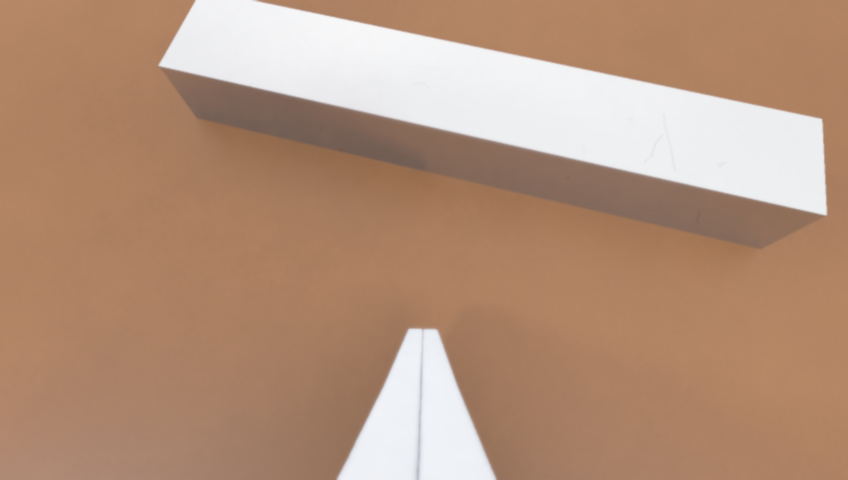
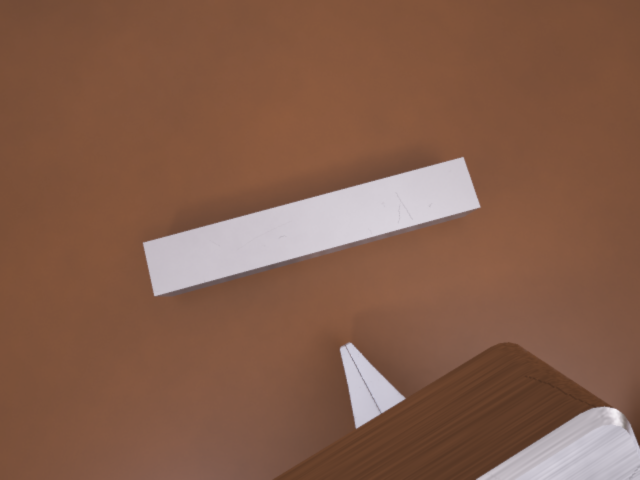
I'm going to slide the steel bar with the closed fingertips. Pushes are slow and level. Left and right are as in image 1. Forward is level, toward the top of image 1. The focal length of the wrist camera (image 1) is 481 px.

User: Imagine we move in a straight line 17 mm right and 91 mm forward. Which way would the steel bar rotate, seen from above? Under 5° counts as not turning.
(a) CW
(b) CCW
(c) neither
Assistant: a
